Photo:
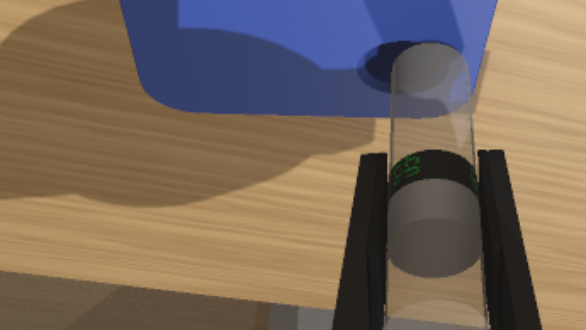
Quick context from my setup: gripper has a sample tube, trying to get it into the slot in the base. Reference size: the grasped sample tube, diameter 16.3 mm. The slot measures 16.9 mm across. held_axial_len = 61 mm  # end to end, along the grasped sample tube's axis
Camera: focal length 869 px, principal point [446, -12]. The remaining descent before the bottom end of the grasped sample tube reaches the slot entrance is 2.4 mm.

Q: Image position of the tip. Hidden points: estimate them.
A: [430, 69]
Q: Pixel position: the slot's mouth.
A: [403, 68]
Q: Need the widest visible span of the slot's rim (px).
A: 78 px
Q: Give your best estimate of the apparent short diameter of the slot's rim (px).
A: 45 px
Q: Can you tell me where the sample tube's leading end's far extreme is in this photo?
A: [430, 94]
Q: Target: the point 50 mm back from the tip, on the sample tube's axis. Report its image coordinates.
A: [435, 271]
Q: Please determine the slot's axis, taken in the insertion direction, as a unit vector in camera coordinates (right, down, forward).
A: [-0.05, -0.76, 0.65]
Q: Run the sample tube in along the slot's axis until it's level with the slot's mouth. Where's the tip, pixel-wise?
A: [429, 59]
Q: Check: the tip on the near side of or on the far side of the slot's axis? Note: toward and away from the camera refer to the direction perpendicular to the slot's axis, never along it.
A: near side
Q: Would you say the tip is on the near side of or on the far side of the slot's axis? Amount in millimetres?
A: near side, 3 mm
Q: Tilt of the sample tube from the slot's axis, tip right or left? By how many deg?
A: right, 1°
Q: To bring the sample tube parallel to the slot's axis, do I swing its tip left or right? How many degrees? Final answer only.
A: left, 1°
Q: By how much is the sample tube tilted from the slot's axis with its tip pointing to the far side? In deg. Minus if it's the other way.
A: 13
